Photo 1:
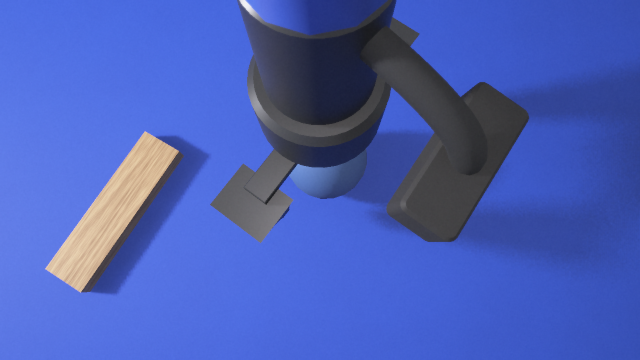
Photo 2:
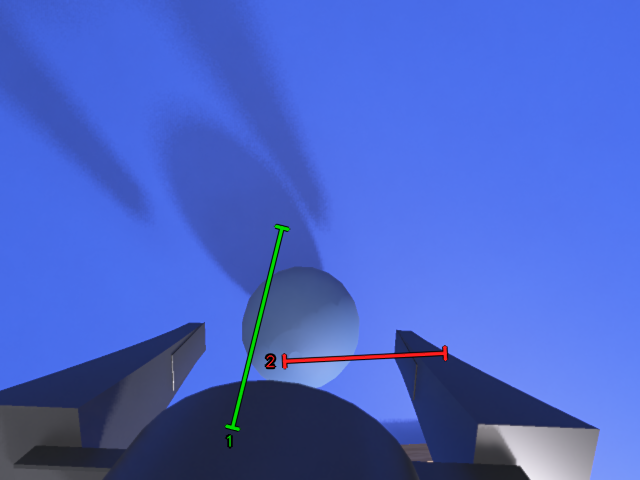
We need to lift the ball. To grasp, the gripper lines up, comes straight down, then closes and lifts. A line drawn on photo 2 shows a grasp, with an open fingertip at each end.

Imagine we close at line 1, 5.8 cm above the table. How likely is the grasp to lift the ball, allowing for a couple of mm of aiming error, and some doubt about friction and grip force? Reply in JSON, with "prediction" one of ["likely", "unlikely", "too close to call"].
{"prediction": "unlikely"}
